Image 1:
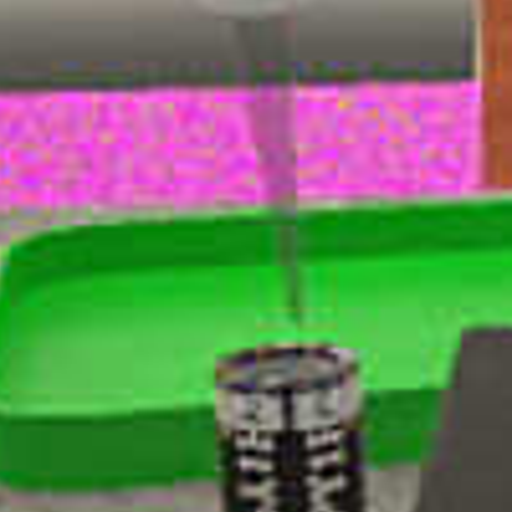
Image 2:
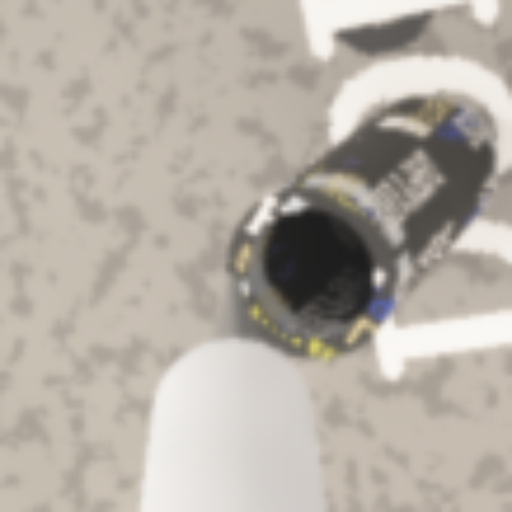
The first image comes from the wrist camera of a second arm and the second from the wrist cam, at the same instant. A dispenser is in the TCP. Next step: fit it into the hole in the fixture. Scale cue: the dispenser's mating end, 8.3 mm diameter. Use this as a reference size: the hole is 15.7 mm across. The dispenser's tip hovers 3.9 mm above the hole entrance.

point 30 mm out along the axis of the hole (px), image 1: [271, 155]

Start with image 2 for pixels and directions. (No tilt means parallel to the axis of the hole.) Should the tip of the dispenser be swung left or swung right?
It should be swung right.
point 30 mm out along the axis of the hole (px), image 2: [228, 351]
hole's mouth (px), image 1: [285, 363]
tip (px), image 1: [296, 320]
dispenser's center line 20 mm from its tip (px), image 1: [282, 203]
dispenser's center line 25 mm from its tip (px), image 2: [233, 337]
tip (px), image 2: [233, 280]
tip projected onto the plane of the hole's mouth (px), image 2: [243, 272]
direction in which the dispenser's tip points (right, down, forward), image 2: [-0.01, -0.40, 0.92]
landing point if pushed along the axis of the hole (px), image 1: [298, 346]
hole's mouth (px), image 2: [310, 275]

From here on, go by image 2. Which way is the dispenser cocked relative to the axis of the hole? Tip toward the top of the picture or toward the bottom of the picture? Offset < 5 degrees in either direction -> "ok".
ok

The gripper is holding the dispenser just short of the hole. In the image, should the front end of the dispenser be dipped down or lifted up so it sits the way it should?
up

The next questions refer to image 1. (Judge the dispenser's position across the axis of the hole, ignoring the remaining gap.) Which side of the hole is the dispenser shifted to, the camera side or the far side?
The far side, 8 mm.
